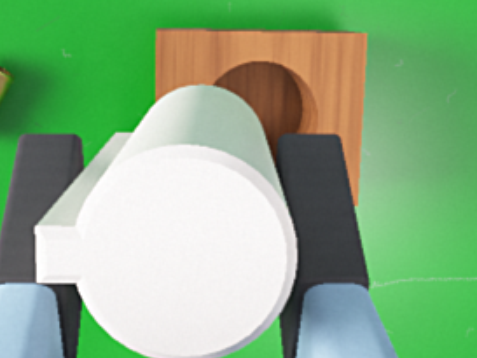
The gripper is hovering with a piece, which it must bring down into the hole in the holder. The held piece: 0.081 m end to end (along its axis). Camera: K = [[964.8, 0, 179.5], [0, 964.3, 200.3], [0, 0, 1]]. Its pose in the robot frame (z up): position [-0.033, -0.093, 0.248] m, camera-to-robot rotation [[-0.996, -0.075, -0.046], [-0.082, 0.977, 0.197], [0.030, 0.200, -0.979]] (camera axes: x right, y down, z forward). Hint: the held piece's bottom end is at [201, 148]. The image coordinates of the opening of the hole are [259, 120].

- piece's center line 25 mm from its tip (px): [197, 170]
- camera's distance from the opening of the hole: 22.4 cm
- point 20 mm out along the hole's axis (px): [270, 131]
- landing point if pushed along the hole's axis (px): [191, 121]
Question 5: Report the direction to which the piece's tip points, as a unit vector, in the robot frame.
[-0.08, 0.00, -1.00]
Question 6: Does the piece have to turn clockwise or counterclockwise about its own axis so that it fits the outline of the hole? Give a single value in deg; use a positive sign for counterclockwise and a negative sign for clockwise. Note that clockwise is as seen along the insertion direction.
-1
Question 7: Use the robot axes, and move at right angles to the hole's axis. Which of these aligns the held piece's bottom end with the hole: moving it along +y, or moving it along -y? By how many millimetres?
1.5 mm -y
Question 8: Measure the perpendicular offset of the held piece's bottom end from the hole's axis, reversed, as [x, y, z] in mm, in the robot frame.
[-15.6, -1.5, 0.0]
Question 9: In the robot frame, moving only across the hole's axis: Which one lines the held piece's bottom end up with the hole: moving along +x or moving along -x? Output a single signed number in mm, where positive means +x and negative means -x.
-15.6
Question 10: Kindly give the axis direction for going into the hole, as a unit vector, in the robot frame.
[0.00, 0.00, -1.00]
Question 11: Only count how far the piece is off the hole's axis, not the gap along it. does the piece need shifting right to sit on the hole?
yes
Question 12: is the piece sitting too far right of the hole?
no
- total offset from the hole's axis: 15.7 mm
